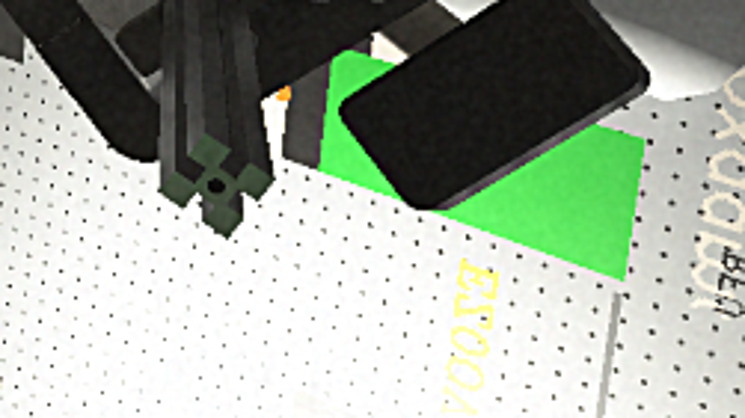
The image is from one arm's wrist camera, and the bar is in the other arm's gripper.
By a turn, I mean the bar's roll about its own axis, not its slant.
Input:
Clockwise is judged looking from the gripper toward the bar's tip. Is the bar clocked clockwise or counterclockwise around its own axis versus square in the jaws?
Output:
Clockwise
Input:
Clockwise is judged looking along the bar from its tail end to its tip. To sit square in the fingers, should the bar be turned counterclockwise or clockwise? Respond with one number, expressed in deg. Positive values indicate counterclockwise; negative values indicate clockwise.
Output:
+19
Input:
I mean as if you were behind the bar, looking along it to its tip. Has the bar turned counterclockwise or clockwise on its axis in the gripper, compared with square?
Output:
Clockwise
